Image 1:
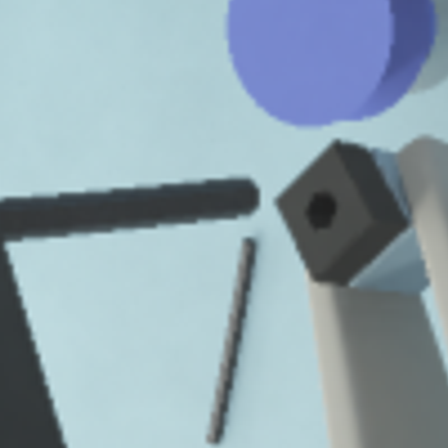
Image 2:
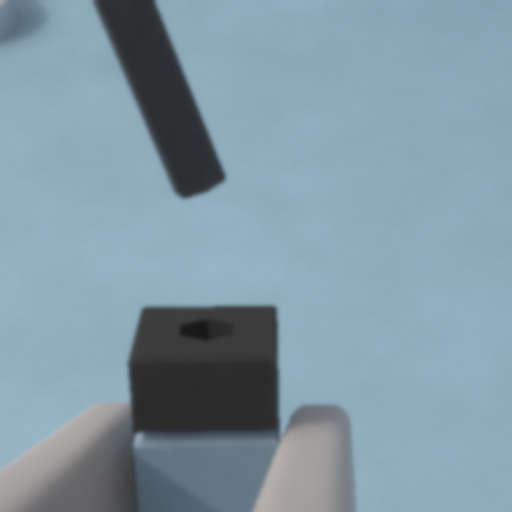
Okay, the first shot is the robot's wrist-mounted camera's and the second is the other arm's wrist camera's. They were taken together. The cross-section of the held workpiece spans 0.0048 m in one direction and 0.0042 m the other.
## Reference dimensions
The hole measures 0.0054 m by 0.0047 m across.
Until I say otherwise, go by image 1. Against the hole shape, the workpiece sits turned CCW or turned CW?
CCW

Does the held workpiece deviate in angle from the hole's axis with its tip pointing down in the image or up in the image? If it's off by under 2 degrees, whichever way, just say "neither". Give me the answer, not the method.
up

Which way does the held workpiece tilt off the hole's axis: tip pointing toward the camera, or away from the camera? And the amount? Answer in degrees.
14 degrees toward

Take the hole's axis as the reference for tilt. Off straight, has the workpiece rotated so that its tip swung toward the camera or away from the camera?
Toward the camera

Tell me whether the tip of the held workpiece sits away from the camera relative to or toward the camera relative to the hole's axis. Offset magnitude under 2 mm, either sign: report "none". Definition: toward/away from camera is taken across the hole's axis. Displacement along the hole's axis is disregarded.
none
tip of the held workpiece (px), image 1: (252, 196)
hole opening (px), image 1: (321, 210)
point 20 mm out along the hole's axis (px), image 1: (203, 189)
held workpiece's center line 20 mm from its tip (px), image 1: (94, 212)
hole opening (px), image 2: (206, 329)
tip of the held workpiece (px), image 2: (201, 188)
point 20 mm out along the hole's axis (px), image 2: (195, 93)
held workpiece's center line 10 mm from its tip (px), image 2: (152, 71)
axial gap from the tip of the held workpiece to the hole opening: 12.3 mm
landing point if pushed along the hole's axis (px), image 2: (208, 329)
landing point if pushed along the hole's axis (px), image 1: (321, 208)
